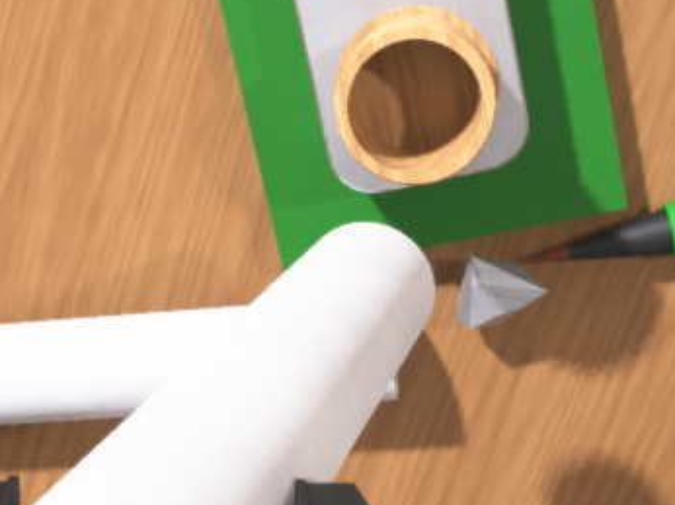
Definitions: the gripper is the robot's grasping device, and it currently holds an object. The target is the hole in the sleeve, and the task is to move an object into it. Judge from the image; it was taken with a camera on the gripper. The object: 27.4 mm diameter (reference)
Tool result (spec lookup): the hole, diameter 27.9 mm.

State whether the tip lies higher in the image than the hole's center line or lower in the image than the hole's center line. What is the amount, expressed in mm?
35 mm lower
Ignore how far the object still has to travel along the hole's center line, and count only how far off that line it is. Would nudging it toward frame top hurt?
No
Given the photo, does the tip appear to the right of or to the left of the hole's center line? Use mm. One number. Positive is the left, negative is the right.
+8
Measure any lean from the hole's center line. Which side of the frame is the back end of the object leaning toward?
Left
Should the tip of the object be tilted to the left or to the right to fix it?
The tip should be tilted to the left.
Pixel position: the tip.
(367, 288)
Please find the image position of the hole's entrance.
(414, 106)
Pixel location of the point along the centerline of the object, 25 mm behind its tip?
(338, 324)
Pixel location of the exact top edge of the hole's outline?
(417, 38)
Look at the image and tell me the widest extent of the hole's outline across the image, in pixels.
136
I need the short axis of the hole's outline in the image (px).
132
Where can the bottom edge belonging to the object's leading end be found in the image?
(365, 352)
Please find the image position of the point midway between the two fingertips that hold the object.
(157, 503)
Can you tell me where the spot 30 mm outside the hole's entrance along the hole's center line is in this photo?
(412, 128)
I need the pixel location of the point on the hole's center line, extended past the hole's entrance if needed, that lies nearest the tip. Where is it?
(413, 119)
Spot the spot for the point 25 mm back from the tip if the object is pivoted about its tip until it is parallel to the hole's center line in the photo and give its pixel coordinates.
(361, 325)
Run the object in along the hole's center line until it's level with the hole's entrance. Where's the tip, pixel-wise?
(371, 265)
